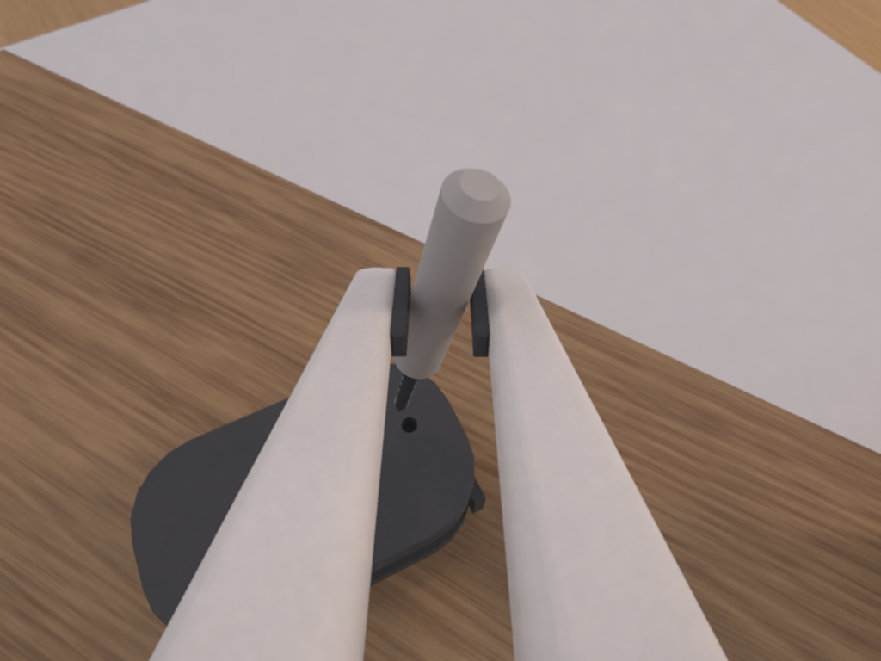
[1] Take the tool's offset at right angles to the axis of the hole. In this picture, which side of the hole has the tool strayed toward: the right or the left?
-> It has strayed toward the left.
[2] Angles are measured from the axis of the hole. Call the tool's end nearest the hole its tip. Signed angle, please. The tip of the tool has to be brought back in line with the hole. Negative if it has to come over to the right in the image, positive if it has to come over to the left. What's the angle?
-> -11.2°
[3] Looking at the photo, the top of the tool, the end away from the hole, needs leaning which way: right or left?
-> left
